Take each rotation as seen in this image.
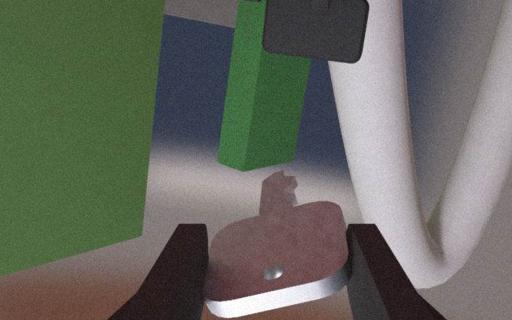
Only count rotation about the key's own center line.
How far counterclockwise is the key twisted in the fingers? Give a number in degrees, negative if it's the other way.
+16.7
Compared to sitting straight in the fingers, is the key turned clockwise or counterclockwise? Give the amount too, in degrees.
Counterclockwise, 16.7°
